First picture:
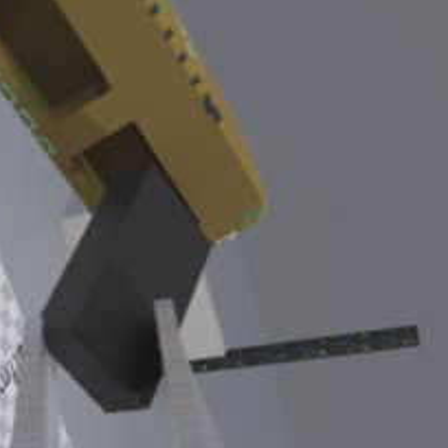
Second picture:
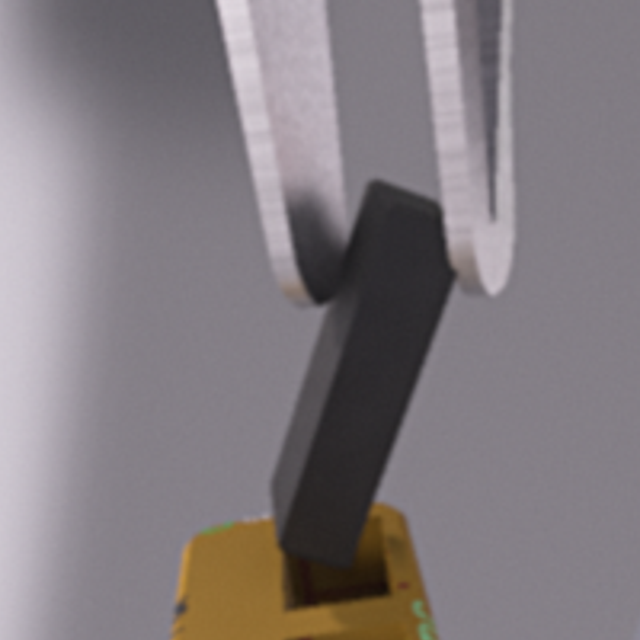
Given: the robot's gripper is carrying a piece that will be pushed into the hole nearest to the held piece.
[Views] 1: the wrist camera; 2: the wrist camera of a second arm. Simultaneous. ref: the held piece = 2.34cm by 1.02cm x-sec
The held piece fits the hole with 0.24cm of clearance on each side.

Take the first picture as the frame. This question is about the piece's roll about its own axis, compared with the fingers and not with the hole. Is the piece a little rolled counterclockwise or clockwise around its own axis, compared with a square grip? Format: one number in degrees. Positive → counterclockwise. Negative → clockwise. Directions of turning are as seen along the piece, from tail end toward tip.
29
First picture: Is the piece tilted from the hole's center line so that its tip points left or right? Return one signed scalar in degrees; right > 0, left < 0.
25
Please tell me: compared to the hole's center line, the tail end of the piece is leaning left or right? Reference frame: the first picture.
left
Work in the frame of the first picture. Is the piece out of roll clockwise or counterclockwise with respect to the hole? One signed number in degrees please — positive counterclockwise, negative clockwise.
2
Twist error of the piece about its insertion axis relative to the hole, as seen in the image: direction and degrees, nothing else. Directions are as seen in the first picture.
counterclockwise 2°
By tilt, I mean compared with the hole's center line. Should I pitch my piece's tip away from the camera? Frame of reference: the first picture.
Yes.
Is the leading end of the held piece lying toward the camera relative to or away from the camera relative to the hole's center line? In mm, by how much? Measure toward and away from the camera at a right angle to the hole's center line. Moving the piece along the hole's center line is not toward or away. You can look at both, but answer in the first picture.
away, 3.2 mm
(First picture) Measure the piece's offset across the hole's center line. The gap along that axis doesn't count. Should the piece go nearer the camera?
Yes
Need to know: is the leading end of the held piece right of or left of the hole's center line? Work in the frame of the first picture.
right
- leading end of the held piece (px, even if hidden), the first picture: [165, 208]
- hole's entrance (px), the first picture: [137, 192]
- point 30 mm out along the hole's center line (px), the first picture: [149, 270]
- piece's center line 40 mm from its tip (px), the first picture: [98, 355]
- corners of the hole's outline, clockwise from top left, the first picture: [69, 158], [133, 120], [201, 223], [140, 256]
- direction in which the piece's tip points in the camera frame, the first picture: [0.35, -0.73, 0.59]
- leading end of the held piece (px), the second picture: [305, 530]
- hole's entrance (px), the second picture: [335, 560]
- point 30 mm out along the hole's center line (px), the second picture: [301, 339]
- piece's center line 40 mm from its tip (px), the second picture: [405, 239]
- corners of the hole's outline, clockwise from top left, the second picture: [280, 530], [380, 514], [398, 595], [282, 612]
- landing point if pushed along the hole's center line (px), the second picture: [309, 550]
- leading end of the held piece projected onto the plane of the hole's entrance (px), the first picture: [163, 200]
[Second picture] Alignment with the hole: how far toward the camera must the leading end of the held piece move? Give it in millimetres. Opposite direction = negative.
4.9
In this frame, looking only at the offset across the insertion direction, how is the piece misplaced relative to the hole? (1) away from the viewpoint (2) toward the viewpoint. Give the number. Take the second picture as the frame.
1
